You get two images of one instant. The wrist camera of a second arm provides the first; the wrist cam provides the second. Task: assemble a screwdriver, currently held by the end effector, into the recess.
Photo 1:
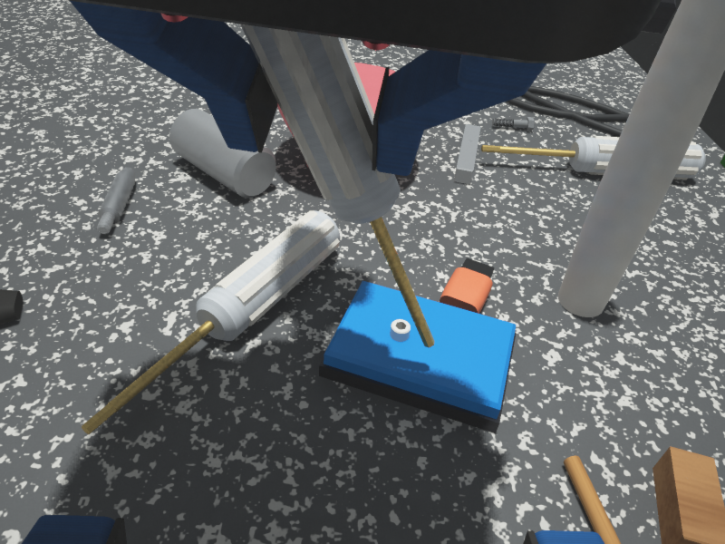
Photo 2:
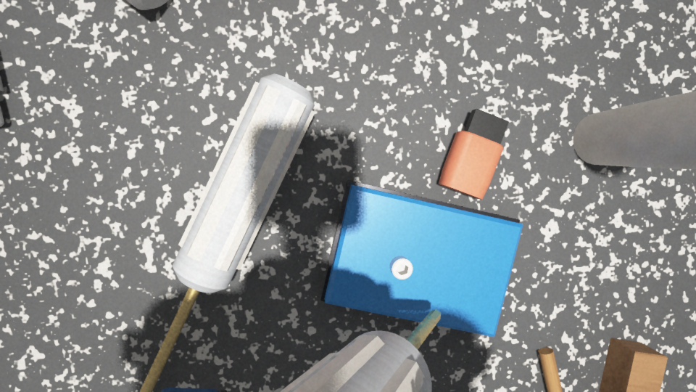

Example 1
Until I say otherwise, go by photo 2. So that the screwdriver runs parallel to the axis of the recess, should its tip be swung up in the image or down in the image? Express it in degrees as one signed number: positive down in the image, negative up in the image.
-5
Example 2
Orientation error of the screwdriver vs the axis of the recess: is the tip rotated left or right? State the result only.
Right
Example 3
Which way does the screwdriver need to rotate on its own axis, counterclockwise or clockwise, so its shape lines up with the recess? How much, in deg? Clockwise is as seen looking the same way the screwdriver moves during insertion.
Clockwise, 9°
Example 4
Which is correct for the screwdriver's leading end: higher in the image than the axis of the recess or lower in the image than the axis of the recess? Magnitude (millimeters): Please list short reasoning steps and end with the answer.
Tip at (435, 314), recess at (402, 269)
Gap along the axis ≈ 6.8 mm
Pushed straight in, it lands at (430, 307)
Its miss has a component of 39.2 px down in the image
Scale that way ≈ 2.93 px/mm
Offset = 39.2 / 2.93 = 13.4 mm
Answer: Lower, 13.4 mm
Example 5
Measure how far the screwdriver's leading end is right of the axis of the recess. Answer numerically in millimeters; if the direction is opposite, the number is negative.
9.5
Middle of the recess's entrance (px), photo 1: (401, 325)
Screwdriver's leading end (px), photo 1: (429, 344)
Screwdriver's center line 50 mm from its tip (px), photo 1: (375, 220)
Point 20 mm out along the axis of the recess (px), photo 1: (408, 284)
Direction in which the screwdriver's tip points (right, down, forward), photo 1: [0.37, 0.78, 0.51]
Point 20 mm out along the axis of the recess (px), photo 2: (416, 285)
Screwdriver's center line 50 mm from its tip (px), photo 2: (392, 368)
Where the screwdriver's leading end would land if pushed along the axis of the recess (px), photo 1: (426, 357)
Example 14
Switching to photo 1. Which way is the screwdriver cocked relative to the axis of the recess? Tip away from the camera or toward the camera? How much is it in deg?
Toward, 2°
